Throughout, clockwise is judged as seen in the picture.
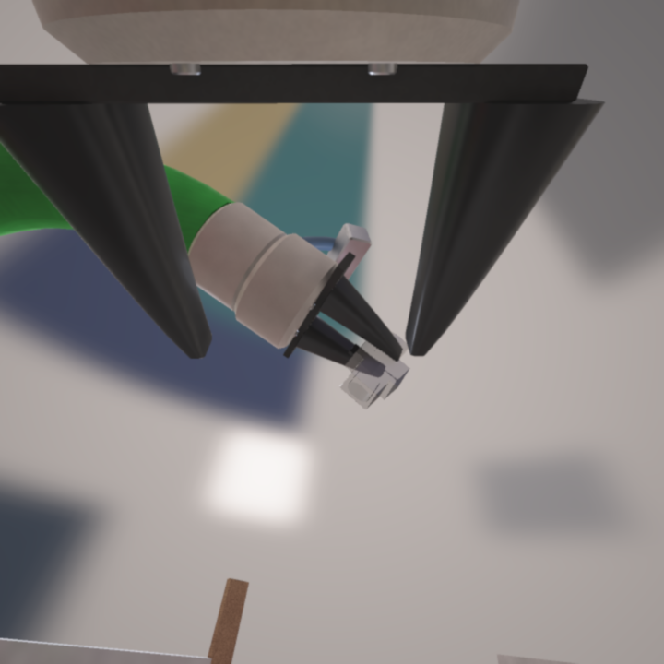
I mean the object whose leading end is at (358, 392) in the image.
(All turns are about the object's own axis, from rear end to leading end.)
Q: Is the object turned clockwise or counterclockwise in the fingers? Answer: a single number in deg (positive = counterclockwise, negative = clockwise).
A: 2
